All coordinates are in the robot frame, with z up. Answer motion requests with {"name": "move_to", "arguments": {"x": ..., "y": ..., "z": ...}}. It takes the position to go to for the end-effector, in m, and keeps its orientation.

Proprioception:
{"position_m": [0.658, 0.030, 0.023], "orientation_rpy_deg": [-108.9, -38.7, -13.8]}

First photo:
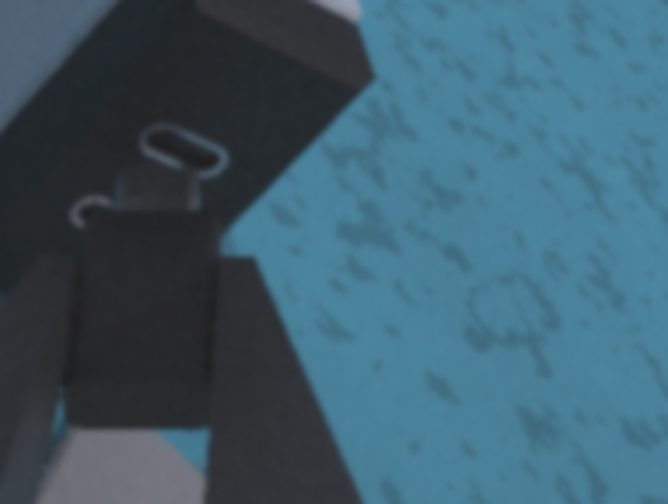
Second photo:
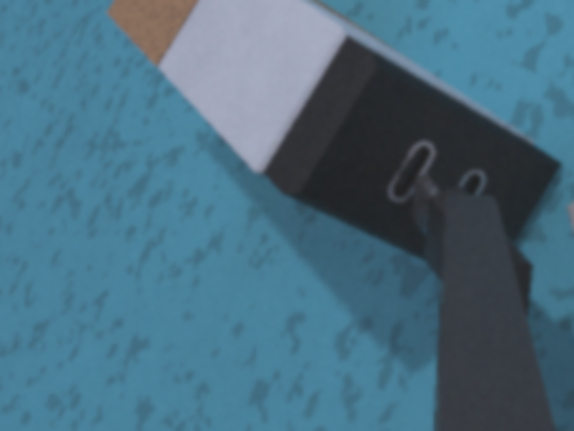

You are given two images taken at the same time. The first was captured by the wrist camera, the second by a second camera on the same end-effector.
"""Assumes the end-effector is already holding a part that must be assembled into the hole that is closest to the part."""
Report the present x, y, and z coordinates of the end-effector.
[0.658, 0.030, 0.023]

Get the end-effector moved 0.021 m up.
{"name": "move_to", "arguments": {"x": 0.658, "y": 0.030, "z": 0.044}}
